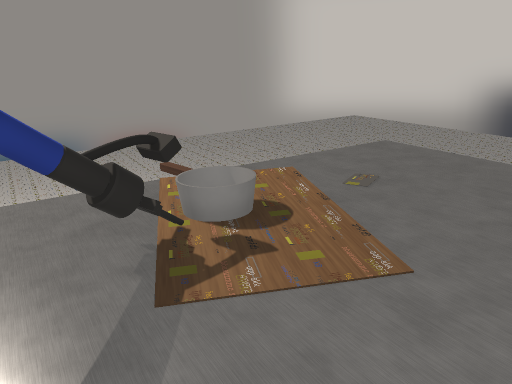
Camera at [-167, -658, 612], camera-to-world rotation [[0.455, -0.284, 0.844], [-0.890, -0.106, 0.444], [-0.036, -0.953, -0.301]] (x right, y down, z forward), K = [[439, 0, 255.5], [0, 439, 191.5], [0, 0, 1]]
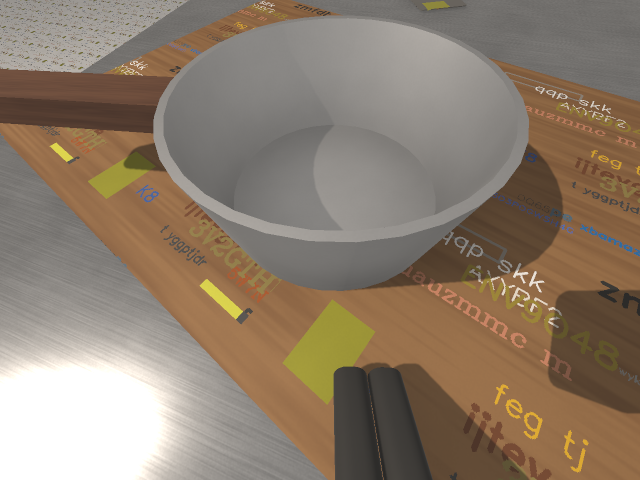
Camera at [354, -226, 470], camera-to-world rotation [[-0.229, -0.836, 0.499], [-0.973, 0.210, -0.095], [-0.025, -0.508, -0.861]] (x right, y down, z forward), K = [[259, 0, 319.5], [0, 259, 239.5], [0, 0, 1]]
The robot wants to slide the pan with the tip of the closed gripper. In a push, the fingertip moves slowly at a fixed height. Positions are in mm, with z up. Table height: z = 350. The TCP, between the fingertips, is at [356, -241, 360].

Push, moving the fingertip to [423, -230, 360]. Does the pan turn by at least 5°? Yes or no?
Yes

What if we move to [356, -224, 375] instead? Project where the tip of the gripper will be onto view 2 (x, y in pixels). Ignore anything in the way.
[320, 387]

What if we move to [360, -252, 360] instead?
[390, 356]

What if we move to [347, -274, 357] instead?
[456, 379]
